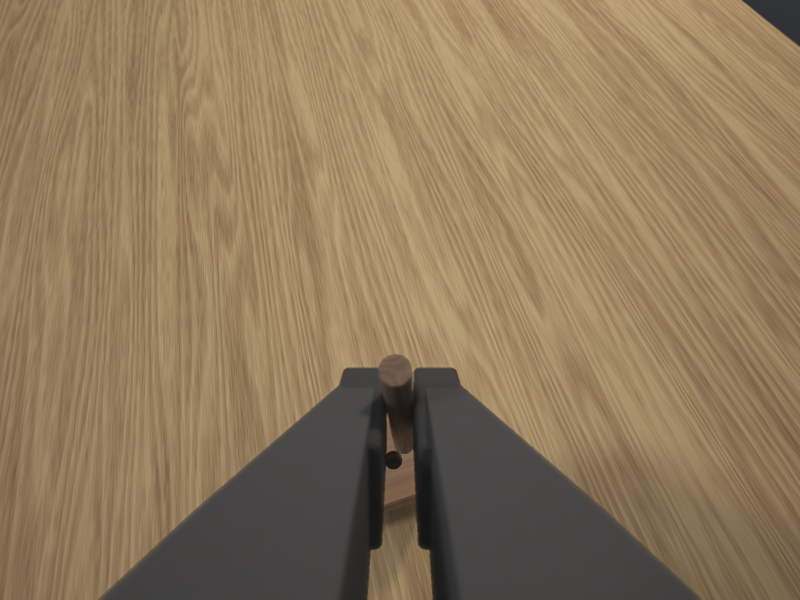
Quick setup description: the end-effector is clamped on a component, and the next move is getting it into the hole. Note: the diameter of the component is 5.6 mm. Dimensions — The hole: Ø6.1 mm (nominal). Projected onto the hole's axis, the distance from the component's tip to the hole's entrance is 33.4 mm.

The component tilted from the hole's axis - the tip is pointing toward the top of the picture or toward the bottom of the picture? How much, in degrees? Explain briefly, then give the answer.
Tip at [404, 443]
50 mm back along its center line: [396, 382]
If it were straight, that would be at [406, 377]
The difference has a component of 5.2 px toward the bottom of the picture
At about 5.39 px/mm, that's 5.2 / 5.39 = 1.0 mm
Its back end leans asin(1.0 / 50) = 1° that way, so its tip points toward the top of the picture
Final answer: up, 1°
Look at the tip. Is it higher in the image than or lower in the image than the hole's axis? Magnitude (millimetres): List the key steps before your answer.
Tip at [404, 443], hole at [393, 460]
Gap along the axis ≈ 33.4 mm
Pushed straight in, it lands at [403, 466]
Its miss has a component of 6.9 px toward the bottom of the picture
Scale that way ≈ 3.1 px/mm
Offset = 6.9 / 3.1 = 2.2 mm
Final answer: lower, 2.2 mm
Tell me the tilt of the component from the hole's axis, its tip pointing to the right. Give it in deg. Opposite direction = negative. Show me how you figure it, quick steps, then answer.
Tip at [404, 443]
50 mm back along its center line: [396, 382]
If it were straight, that would be at [406, 377]
The difference has a component of 9.5 px to the left
At about 5.67 px/mm, that's 9.5 / 5.67 = 1.7 mm
Its back end leans asin(1.7 / 50) = 2° that way, so its tip points to the right
Final answer: 2
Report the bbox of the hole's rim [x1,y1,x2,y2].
[384, 450, 402, 469]
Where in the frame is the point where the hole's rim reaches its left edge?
[384, 460]
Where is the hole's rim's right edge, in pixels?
[402, 460]
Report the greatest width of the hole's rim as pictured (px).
19 px
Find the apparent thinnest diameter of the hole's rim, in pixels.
18 px
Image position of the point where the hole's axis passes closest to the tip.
[391, 435]
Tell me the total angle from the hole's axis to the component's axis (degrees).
2°
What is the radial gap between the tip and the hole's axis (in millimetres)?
4.0 mm
